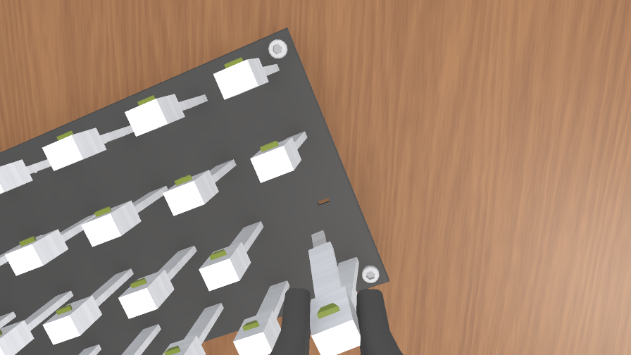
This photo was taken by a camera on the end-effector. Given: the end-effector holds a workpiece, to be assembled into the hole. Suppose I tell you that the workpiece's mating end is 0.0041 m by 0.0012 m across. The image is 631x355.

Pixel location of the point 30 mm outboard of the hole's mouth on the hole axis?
(312, 228)
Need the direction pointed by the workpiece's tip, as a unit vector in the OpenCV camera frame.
[-0.09, -0.36, 0.93]
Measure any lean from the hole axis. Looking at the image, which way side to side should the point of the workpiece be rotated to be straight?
Right
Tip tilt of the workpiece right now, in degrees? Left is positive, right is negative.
+13°
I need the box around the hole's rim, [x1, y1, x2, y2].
[317, 197, 329, 205]
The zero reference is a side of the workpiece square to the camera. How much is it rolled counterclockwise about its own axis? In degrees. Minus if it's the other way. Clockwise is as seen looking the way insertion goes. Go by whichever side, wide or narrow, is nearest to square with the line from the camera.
12
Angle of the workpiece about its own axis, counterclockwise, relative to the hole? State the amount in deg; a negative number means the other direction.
0
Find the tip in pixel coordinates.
(317, 233)
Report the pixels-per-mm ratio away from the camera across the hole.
2.6
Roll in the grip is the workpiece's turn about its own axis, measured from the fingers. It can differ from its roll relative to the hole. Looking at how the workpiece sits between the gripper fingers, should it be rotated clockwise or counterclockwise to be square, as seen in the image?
Clockwise
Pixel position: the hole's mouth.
(323, 201)
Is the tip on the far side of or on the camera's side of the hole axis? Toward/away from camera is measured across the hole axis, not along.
far side
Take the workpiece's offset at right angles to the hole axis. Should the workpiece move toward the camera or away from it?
toward
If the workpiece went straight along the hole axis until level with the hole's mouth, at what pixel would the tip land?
(326, 210)
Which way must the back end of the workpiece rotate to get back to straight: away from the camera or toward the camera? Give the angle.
Toward the camera, 3°
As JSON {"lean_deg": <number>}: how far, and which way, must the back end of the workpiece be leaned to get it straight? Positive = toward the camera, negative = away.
{"lean_deg": 3}
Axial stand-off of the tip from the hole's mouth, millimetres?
25.6 mm
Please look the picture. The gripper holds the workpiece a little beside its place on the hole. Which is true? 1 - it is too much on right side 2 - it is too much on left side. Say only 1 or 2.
1
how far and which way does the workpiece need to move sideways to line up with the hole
2.2 mm left
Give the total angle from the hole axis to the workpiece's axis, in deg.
14 deg
